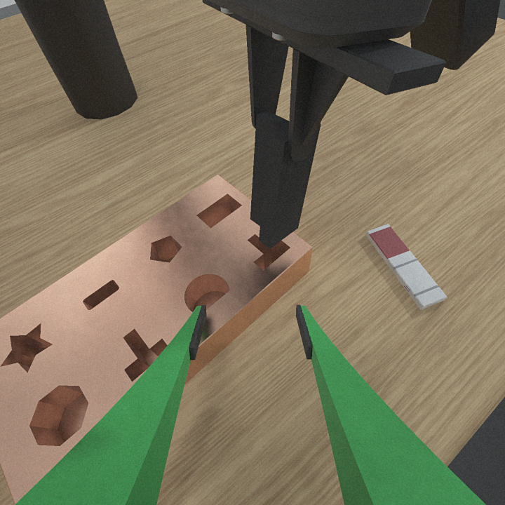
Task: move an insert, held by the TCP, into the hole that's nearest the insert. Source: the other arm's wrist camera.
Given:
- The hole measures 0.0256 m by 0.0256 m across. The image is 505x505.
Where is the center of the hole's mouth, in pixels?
(263,247)
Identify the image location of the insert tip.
(268,227)
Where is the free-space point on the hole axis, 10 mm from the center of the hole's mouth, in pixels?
(263,239)
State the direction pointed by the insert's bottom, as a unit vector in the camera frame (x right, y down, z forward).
[-0.05, 0.66, 0.75]
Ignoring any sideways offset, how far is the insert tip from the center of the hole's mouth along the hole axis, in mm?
25.2 mm
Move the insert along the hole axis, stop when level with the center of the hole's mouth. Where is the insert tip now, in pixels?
(269,250)
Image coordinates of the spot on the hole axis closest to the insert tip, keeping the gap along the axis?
(262,224)
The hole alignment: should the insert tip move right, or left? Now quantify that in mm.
3.9 mm left
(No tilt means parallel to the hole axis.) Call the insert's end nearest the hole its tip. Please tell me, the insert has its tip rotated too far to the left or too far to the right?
Too far to the left.
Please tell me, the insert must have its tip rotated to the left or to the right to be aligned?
To the right.
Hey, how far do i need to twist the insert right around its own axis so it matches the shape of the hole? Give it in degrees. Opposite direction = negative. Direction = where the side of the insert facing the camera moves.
-2.5
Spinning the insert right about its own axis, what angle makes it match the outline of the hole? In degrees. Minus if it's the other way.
-2.5
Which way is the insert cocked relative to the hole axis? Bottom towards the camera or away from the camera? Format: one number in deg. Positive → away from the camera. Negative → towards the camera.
-8.3
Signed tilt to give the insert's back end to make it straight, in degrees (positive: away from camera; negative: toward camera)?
-8.3°
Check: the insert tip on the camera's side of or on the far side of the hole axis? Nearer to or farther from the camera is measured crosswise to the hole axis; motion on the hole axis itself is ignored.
Camera's side
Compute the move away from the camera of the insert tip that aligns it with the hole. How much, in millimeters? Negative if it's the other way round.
2.1
